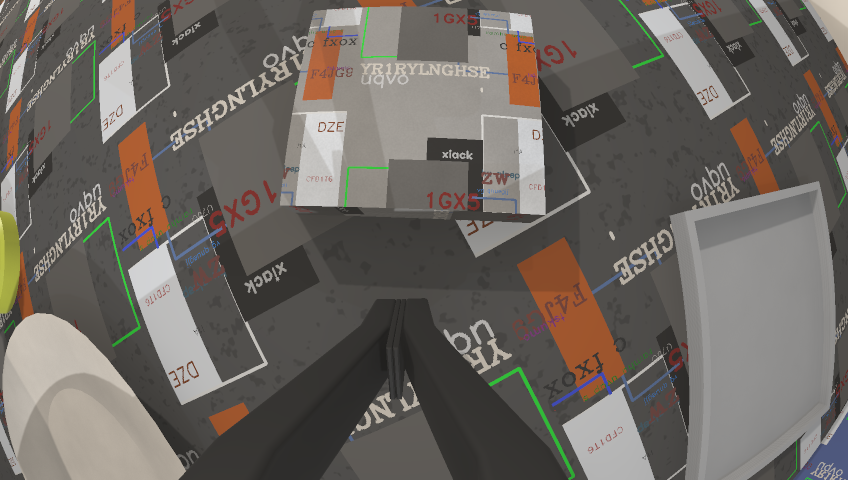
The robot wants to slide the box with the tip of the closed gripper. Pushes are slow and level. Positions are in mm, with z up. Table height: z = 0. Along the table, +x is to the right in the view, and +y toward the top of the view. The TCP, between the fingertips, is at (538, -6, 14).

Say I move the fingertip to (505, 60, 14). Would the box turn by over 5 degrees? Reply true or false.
true

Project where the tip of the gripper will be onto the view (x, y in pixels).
(326, 157)
